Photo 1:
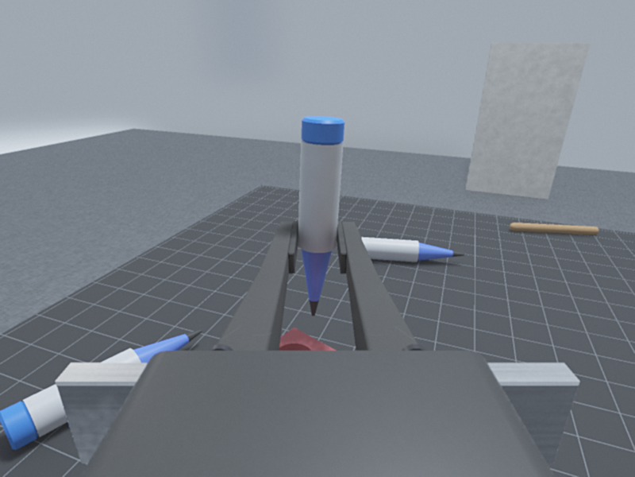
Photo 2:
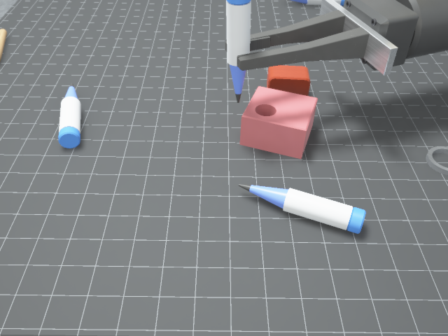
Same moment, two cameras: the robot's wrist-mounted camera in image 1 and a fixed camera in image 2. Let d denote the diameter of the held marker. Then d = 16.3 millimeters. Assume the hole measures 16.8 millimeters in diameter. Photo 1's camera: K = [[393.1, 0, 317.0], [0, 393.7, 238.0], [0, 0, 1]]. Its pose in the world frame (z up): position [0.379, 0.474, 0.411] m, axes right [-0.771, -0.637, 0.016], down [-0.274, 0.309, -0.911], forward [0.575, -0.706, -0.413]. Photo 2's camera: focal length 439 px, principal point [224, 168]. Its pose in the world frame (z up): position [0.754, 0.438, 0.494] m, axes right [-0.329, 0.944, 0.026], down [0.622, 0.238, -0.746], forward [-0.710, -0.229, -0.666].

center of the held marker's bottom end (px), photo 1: [313, 315]
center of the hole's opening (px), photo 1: [293, 356]
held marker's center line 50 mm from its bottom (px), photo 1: [318, 212]
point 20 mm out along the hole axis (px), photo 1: [293, 316]
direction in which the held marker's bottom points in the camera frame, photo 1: [-0.05, 0.92, 0.38]
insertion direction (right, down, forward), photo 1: [-0.02, 0.91, 0.41]
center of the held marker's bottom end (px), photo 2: [238, 102]
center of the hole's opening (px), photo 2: [265, 110]
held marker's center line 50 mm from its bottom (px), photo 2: [238, 41]
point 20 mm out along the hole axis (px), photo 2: [268, 88]
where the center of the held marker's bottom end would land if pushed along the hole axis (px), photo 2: [237, 109]
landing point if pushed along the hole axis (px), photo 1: [313, 326]
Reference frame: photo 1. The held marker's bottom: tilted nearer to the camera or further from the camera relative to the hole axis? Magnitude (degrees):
nearer, 2 deg
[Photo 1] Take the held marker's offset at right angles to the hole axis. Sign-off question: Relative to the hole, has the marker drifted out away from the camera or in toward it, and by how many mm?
Out away from the camera, 20.3 mm
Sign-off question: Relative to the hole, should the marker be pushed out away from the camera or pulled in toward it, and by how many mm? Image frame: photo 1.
In toward the camera, 20.3 mm
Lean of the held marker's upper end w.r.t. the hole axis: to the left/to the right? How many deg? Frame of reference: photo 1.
right, 2 deg
